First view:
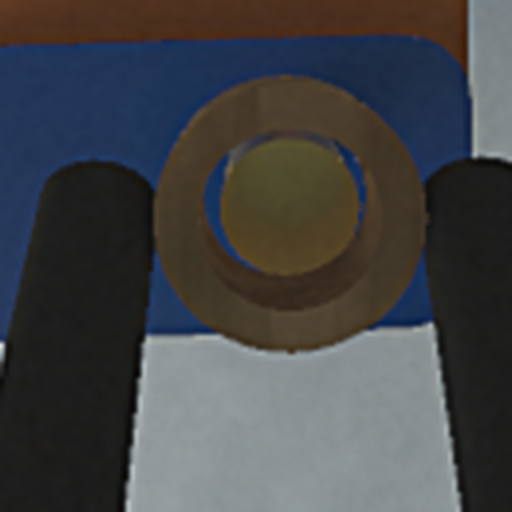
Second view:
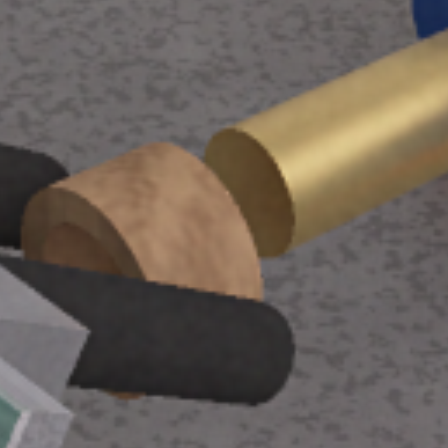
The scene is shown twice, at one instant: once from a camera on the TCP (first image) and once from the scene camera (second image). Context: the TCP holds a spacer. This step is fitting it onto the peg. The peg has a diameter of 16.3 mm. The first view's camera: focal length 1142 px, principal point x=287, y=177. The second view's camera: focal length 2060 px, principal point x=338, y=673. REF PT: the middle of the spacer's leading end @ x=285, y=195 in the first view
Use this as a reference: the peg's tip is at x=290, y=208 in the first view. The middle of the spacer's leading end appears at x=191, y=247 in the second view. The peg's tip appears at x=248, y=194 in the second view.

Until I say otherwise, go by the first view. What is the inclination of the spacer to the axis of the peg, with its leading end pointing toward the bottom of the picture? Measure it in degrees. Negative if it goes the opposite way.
0
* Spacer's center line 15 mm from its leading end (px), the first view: x=290, y=220
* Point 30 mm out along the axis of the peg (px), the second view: x=50, y=288

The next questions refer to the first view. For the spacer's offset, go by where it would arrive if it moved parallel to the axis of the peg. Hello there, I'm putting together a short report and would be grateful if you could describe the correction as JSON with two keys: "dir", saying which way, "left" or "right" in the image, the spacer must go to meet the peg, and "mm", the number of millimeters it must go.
{"dir": "right", "mm": 0.8}
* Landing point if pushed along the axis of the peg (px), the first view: x=283, y=182
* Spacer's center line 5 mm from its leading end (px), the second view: x=159, y=263
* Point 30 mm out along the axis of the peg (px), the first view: x=297, y=265
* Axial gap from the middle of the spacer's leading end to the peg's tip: 9.5 mm
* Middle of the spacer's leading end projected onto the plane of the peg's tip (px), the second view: x=251, y=219
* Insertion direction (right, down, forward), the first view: [-0.02, -0.15, 0.99]

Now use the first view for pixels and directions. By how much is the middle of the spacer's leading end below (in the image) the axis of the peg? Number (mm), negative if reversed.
-3.1

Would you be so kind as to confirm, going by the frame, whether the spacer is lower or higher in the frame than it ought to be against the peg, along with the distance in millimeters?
Higher, 3.1 mm
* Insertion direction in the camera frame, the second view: [0.72, -0.47, 0.52]
